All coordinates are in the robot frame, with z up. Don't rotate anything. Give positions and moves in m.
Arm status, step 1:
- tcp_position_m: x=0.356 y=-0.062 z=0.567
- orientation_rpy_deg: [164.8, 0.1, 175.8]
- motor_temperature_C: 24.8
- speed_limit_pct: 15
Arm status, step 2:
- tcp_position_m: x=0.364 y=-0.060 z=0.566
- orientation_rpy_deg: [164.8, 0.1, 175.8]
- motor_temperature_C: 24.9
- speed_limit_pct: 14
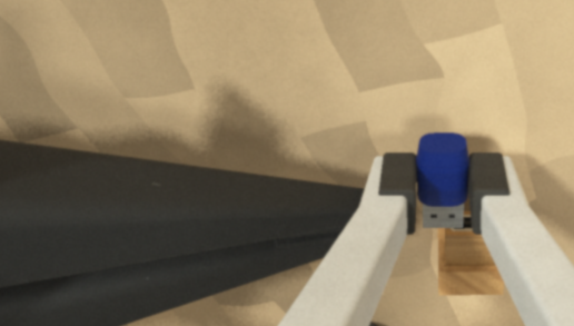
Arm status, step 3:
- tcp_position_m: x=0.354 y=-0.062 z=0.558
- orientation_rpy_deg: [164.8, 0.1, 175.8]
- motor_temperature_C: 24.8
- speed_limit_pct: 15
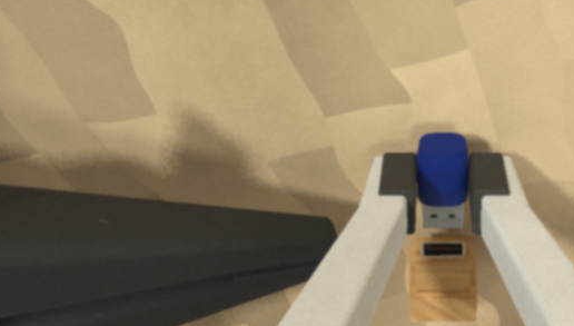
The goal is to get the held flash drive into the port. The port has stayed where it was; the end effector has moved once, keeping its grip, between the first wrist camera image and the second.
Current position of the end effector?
x=0.354 y=-0.062 z=0.558
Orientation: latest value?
[164.8, 0.1, 175.8]
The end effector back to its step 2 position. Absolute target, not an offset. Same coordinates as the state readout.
x=0.364 y=-0.060 z=0.566
